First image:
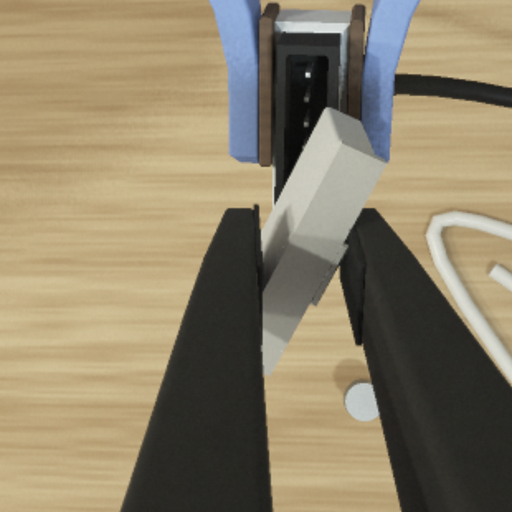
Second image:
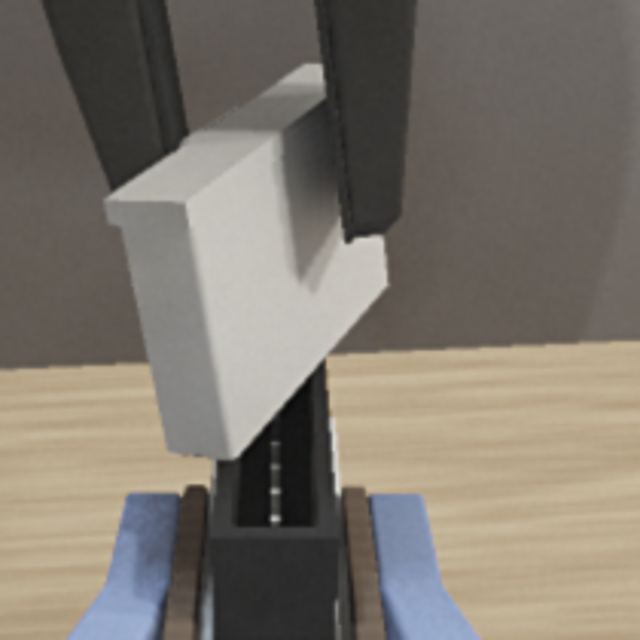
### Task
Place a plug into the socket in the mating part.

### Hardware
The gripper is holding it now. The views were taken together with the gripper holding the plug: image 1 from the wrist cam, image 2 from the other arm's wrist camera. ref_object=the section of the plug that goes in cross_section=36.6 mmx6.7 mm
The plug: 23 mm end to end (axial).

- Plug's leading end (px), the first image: (294, 208)
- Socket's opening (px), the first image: (304, 162)
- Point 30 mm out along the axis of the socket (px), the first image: (288, 232)
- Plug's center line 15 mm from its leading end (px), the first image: (300, 243)
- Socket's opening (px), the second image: (275, 417)
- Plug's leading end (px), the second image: (289, 361)
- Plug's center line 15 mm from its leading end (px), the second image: (266, 211)
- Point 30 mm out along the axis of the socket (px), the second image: (277, 85)
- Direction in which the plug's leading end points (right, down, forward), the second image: [0.13, 0.88, 0.46]
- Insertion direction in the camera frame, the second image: [-0.02, 0.89, 0.45]
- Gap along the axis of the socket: 2.1 mm
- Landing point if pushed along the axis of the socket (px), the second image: (289, 381)
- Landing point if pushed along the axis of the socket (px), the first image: (295, 203)

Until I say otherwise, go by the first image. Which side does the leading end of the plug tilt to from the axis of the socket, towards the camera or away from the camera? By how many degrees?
2 deg away

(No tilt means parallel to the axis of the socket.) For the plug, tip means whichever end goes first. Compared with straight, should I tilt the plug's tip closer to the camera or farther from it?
Closer to the camera.

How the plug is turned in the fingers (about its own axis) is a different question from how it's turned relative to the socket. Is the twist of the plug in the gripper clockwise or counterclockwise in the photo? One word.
clockwise

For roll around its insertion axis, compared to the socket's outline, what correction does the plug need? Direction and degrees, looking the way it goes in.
Counterclockwise 25°

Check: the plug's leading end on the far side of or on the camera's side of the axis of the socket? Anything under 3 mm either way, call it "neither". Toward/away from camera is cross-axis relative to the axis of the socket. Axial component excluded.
Far side

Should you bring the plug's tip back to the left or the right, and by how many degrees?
The right, 8°

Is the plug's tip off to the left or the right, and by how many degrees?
The left, 8°

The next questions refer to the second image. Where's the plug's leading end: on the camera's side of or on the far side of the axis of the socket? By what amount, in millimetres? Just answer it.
7.5 mm to the far side

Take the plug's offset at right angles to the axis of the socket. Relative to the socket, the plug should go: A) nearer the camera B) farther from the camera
A
